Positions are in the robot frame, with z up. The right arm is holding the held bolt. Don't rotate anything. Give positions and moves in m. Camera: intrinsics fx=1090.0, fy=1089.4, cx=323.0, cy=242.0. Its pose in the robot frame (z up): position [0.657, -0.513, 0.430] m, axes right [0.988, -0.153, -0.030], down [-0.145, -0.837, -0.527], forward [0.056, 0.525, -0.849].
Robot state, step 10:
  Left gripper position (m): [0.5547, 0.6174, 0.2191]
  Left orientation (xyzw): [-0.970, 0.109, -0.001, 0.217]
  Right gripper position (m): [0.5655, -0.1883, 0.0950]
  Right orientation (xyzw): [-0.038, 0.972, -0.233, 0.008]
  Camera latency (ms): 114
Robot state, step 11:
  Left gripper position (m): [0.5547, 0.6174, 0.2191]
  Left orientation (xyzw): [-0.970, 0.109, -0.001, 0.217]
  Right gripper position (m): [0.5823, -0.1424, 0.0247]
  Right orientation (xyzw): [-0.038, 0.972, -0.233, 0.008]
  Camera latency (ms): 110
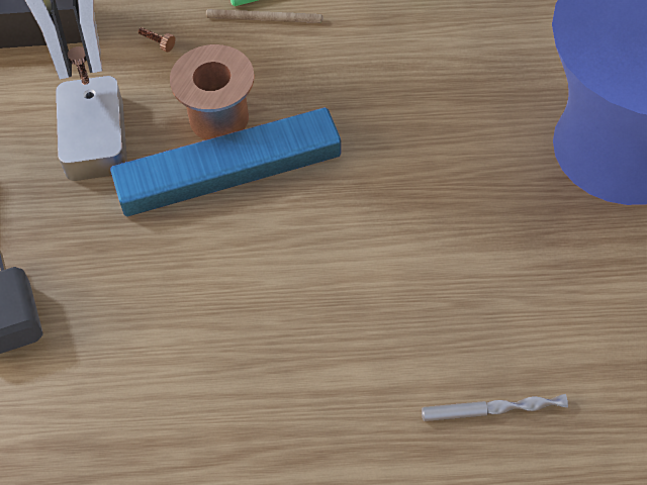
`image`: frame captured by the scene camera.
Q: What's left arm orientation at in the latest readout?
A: [-0.970, 0.109, -0.001, 0.217]
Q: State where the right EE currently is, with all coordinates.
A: [0.5823, -0.1424, 0.0247]
